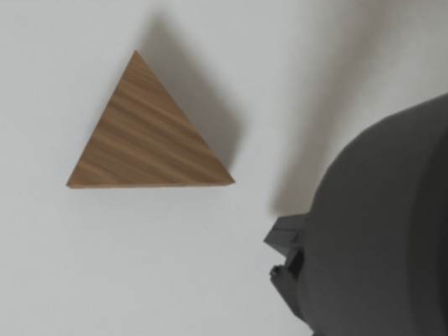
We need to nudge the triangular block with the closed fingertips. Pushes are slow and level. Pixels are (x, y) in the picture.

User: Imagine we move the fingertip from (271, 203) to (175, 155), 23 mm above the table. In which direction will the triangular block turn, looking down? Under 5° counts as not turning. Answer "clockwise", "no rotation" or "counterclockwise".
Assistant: no rotation

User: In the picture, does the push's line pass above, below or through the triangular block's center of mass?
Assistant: Through it

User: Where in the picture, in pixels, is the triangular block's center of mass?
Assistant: (144, 142)

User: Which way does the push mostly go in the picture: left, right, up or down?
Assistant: left
